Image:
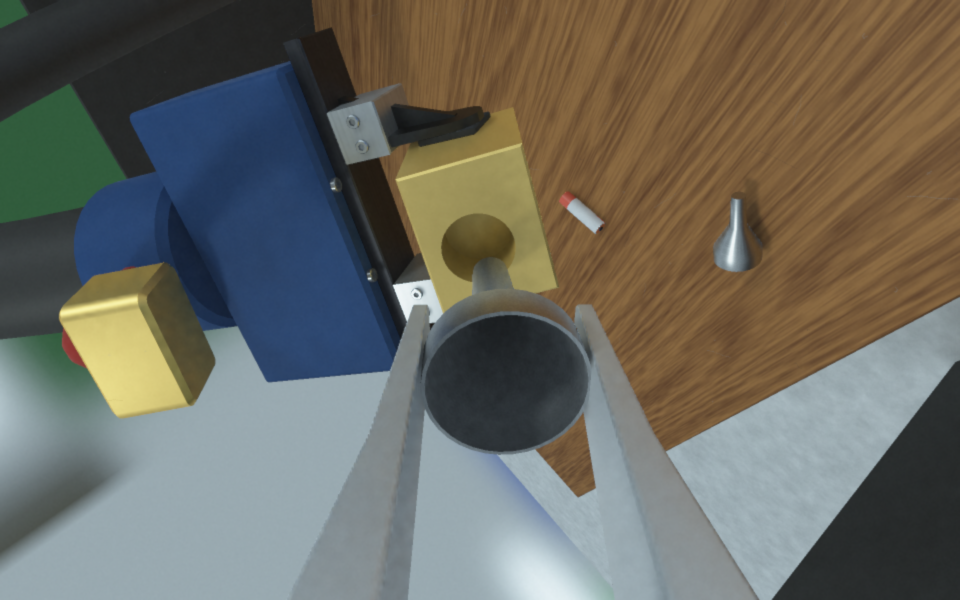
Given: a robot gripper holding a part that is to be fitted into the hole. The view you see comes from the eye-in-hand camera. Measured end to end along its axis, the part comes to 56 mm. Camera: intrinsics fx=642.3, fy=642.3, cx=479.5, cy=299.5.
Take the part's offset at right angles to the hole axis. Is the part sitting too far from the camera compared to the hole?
Yes
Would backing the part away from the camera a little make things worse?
Yes
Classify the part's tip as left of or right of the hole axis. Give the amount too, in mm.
3 mm right
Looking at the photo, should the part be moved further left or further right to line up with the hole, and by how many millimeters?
Further left, 3 mm
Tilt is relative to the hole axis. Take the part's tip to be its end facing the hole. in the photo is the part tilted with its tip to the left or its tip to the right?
left
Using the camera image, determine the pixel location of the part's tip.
(490, 273)
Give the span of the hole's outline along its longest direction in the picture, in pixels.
74
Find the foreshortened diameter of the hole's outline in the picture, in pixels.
69
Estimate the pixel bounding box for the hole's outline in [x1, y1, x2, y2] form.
[441, 213, 515, 282]
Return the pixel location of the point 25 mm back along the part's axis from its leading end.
(496, 315)
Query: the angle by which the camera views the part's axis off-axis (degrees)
25
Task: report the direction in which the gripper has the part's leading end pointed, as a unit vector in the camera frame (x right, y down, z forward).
[-0.05, -0.45, 0.89]
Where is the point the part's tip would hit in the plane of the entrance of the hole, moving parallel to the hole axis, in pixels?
(490, 266)
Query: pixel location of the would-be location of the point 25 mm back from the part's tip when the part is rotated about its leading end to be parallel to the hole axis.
(491, 314)
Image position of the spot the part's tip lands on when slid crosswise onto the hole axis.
(478, 255)
